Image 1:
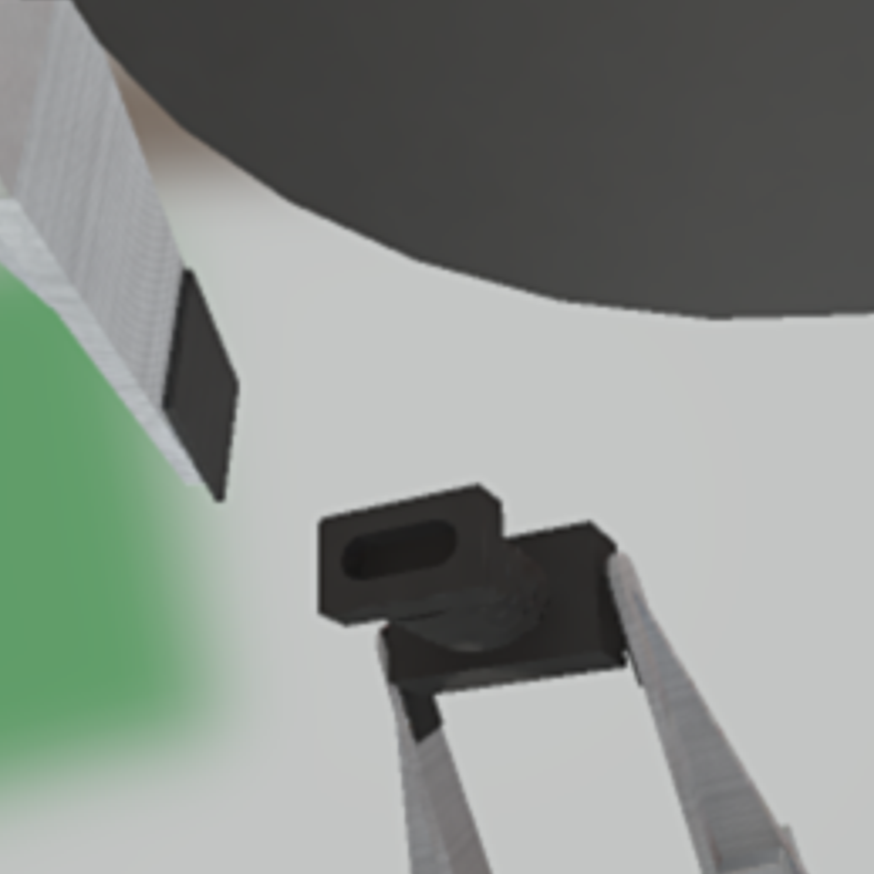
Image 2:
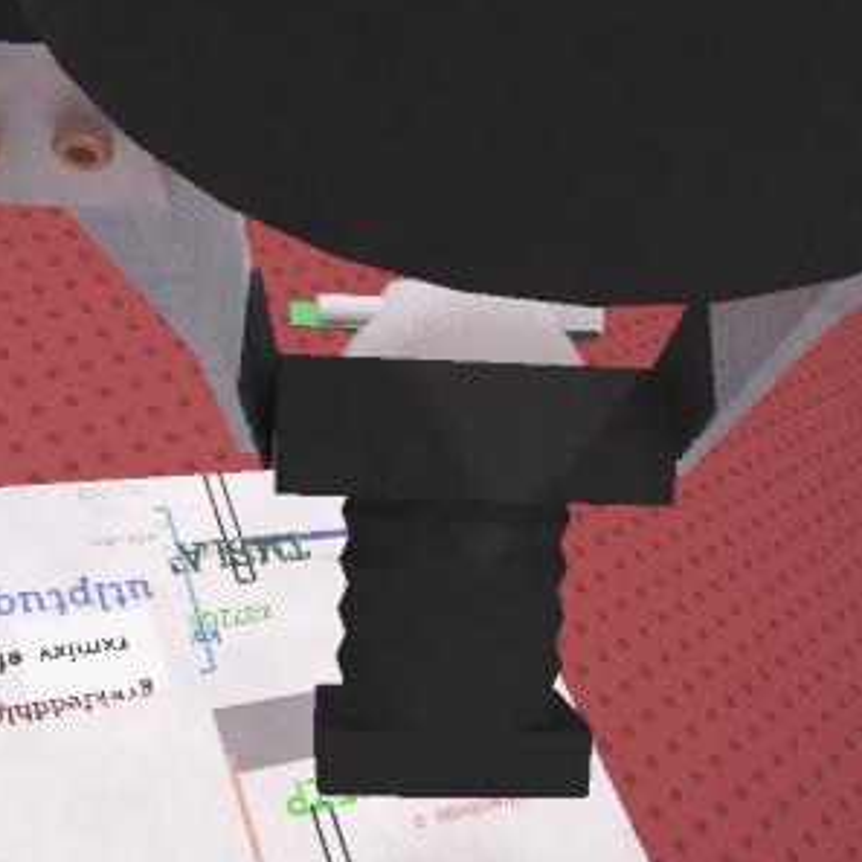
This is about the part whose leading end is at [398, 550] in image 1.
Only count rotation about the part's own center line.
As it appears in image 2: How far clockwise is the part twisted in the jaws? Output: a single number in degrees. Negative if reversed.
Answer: -7
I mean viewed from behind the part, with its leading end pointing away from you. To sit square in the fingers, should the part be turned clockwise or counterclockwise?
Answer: clockwise
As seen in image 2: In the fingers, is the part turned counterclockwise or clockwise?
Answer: counterclockwise
